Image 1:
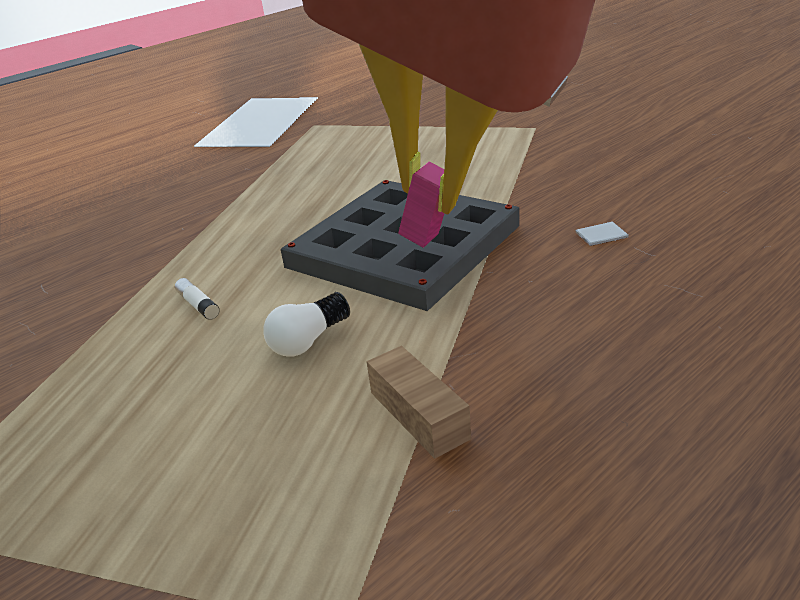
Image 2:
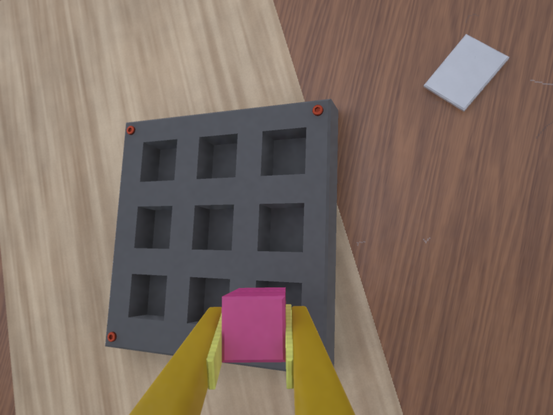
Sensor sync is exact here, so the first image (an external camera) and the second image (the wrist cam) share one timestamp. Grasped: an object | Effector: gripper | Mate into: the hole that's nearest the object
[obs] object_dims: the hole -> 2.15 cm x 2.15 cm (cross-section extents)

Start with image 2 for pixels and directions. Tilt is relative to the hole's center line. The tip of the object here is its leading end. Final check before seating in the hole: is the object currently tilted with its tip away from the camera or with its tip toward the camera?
It is tilted with its tip 19.3° away from the camera.
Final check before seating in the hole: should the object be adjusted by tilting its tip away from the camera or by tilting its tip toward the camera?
It should be adjusted by tilting its tip 19.3° toward the camera.
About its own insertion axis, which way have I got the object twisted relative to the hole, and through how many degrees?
Counterclockwise, through 2.9 degrees.
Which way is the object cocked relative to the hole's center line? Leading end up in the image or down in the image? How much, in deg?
up, 5.4°
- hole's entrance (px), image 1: [419, 260]
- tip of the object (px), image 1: [418, 234]
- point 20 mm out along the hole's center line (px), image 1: [416, 232]
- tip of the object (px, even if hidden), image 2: [262, 311]
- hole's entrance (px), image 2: [277, 306]
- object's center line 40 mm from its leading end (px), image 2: [254, 326]
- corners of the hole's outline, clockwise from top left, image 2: [256, 280], [302, 282], [300, 335], [253, 330]
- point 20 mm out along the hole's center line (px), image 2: [258, 310]
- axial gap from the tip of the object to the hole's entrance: 18.4 mm
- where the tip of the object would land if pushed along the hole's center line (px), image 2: [279, 307]
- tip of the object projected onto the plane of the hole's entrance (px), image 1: [420, 261]
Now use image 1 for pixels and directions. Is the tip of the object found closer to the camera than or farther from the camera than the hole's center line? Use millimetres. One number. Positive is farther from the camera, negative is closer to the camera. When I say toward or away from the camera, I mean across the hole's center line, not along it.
-0.7
